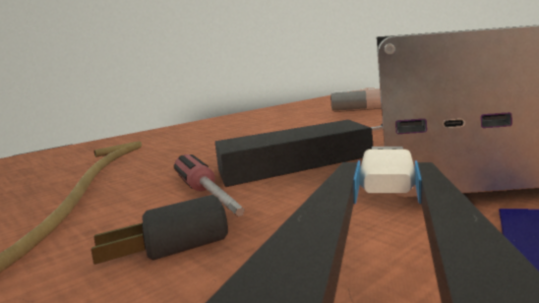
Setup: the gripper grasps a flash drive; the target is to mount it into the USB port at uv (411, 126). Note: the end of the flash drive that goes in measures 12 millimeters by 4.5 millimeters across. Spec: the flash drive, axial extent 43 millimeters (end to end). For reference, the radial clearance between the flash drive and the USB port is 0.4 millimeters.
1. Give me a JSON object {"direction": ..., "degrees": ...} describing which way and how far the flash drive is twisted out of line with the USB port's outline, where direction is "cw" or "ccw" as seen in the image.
{"direction": "cw", "degrees": 4.1}
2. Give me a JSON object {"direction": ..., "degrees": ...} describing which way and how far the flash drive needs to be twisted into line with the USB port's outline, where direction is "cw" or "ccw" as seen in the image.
{"direction": "ccw", "degrees": 4.1}
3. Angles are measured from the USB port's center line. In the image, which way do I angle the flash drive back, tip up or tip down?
Tip up
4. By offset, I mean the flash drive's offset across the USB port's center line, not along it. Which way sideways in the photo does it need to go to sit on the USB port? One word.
right
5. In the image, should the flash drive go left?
No
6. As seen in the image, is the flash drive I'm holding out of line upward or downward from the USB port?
downward
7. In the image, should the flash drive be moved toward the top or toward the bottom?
Top
